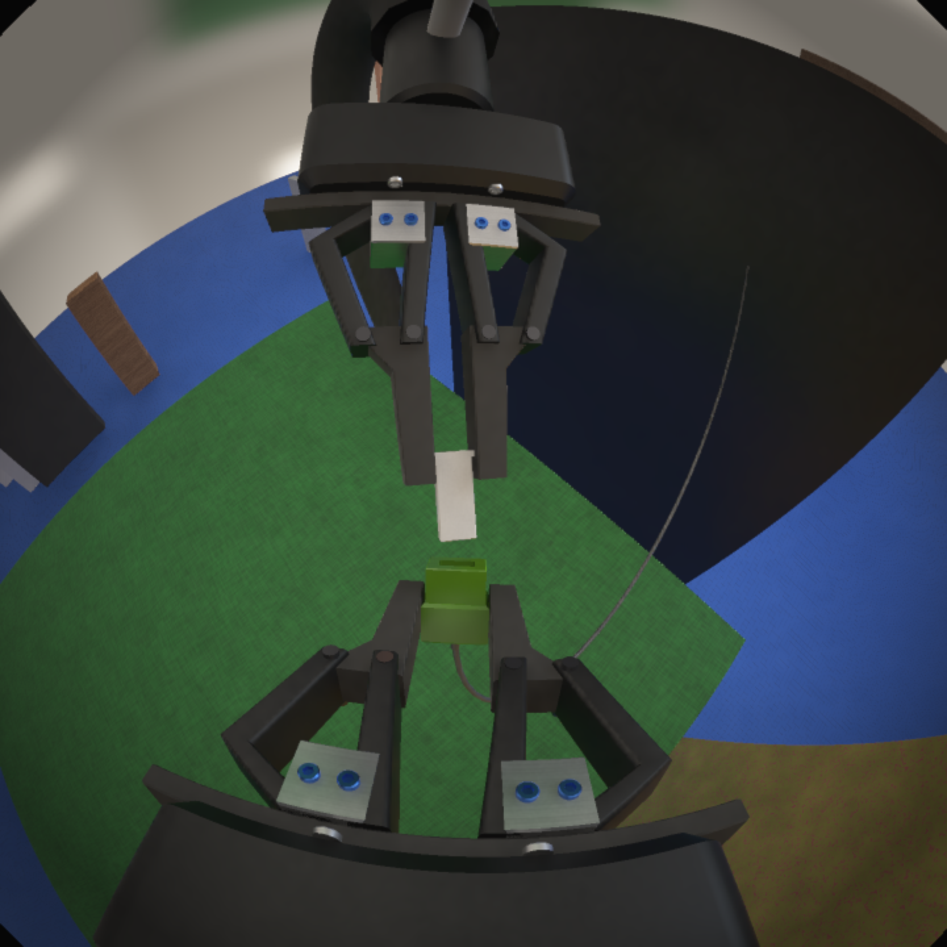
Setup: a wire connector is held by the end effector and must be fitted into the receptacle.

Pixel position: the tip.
(457, 538)
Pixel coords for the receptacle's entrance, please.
(457, 563)
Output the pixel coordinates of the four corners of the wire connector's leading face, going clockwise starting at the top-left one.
(438, 538), (473, 534), (476, 538), (440, 542)
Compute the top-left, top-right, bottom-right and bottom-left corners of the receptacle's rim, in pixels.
(439, 559), (474, 561), (474, 566), (438, 565)
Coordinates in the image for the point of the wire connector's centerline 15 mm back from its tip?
(454, 493)
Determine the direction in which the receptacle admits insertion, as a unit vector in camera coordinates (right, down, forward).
[-0.04, 0.99, 0.11]
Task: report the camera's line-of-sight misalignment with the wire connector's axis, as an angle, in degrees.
76
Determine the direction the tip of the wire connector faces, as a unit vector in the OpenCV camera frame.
[0.06, 0.99, 0.10]
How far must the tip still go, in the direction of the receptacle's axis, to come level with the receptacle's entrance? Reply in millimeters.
10 mm
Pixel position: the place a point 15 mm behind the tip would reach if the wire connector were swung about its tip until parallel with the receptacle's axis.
(458, 493)
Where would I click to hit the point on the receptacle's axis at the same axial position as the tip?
(457, 535)
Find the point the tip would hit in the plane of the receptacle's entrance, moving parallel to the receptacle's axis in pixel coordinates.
(456, 566)
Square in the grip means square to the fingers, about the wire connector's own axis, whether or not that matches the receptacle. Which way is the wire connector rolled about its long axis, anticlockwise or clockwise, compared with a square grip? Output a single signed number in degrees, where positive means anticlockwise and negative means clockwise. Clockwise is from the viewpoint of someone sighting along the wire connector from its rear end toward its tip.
-3
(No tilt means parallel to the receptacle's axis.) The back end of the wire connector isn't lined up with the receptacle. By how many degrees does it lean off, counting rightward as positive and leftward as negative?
-6°
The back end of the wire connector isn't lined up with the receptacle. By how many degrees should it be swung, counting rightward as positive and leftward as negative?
+6°
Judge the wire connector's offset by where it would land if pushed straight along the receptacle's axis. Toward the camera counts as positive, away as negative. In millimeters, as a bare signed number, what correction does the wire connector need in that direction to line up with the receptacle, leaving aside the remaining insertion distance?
-3
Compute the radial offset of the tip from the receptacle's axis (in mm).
3
